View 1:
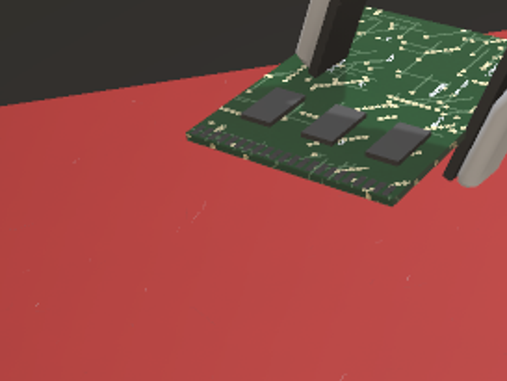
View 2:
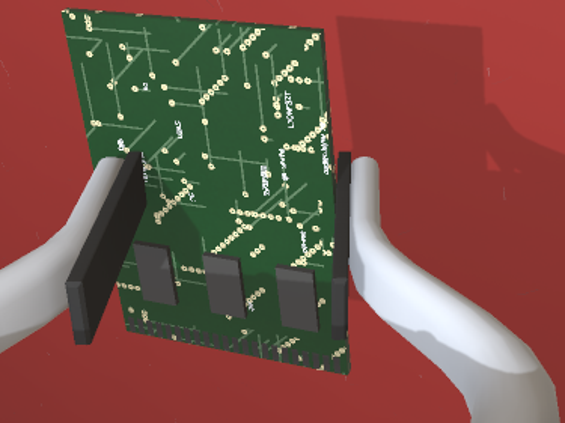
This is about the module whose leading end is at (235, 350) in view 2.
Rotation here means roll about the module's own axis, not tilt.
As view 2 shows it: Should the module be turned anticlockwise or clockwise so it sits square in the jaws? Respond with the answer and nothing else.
anticlockwise
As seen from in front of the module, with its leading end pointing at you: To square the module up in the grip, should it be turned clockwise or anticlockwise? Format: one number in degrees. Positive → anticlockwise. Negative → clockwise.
-19
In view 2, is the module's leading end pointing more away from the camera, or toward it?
away
